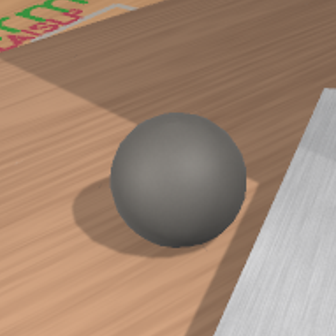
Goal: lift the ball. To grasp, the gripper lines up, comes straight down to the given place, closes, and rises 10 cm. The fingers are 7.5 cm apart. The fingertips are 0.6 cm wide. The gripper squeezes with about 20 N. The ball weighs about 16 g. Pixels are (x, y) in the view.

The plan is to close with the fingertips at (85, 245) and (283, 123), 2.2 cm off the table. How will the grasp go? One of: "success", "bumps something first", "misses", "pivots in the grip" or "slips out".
success
